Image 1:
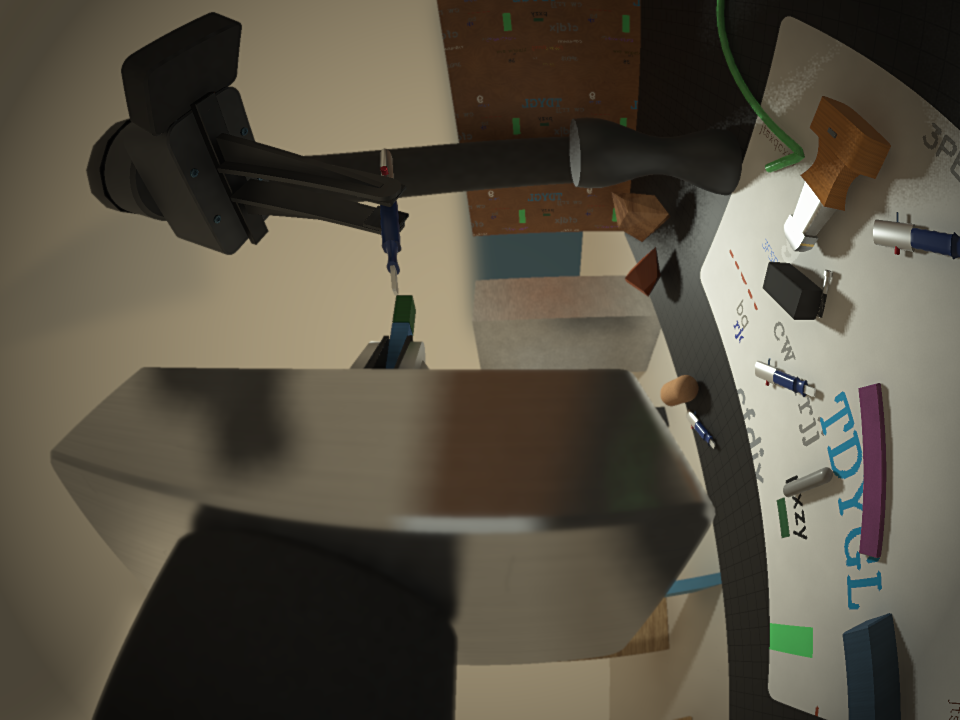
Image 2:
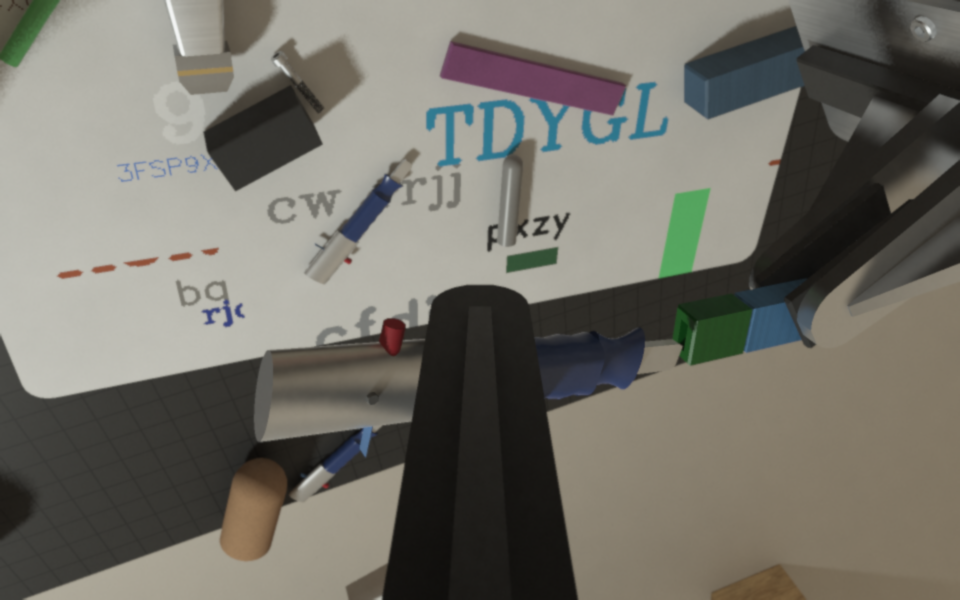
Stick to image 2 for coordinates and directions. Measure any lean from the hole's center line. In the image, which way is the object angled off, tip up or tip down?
Tip down
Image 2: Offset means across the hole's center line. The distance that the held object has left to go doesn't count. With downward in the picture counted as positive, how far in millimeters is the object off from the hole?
+3.0 mm
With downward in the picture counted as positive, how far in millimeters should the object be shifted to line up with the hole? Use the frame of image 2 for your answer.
-3.0 mm
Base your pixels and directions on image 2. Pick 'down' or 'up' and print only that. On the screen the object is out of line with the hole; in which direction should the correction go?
up
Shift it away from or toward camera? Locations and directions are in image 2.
Away
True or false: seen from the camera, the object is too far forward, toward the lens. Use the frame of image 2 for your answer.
True
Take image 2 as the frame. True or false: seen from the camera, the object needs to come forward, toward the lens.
False
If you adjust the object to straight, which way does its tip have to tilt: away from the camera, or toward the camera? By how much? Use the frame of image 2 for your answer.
Toward the camera, 16 degrees
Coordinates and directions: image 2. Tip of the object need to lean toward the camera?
Yes
